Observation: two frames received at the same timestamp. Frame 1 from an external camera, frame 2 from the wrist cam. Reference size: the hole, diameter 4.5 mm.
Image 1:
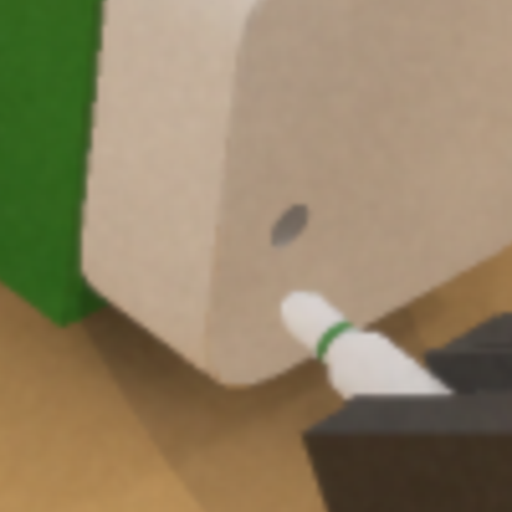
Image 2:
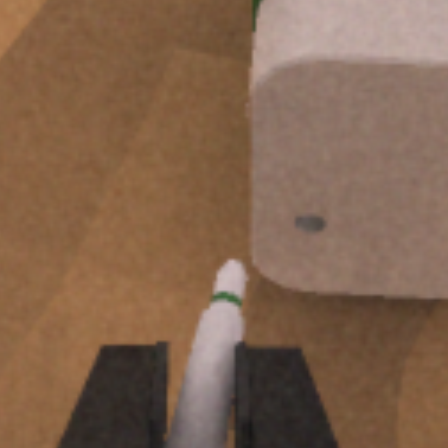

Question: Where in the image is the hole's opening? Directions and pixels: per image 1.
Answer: x=289, y=226
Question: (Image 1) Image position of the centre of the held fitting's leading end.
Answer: x=291, y=302
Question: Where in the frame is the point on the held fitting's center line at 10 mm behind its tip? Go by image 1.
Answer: x=366, y=368
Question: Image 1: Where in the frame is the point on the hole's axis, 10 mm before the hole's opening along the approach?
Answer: x=370, y=285
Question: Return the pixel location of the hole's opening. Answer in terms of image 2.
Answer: x=309, y=223
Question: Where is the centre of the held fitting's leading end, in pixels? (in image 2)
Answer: x=234, y=264
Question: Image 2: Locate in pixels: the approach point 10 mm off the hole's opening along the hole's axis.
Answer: x=307, y=281
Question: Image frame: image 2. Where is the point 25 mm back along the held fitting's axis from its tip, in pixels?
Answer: x=198, y=433
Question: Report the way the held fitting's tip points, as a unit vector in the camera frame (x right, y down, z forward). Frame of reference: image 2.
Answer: [0.14, -0.80, 0.59]
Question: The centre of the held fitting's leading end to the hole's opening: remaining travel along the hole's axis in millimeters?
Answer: 10 mm
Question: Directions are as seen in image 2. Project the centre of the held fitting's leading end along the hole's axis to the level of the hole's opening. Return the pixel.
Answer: x=240, y=205
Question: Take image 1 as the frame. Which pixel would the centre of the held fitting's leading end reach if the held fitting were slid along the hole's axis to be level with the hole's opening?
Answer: x=208, y=241
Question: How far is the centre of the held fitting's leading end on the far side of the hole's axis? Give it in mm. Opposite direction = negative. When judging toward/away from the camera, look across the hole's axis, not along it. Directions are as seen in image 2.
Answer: -3
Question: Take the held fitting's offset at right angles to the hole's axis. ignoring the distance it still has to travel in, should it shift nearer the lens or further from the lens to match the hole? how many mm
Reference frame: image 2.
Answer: further from the lens, 3 mm
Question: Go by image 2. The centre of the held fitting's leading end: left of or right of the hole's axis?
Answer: Left
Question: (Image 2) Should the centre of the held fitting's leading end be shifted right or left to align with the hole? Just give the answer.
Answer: Right
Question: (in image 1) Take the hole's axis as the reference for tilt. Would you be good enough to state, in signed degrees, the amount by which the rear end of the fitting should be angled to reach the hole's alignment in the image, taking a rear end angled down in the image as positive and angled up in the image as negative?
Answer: -4°
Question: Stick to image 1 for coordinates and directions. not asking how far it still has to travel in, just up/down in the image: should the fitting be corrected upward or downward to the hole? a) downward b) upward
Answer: b
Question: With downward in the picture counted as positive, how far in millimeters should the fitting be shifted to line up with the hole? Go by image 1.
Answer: -5 mm
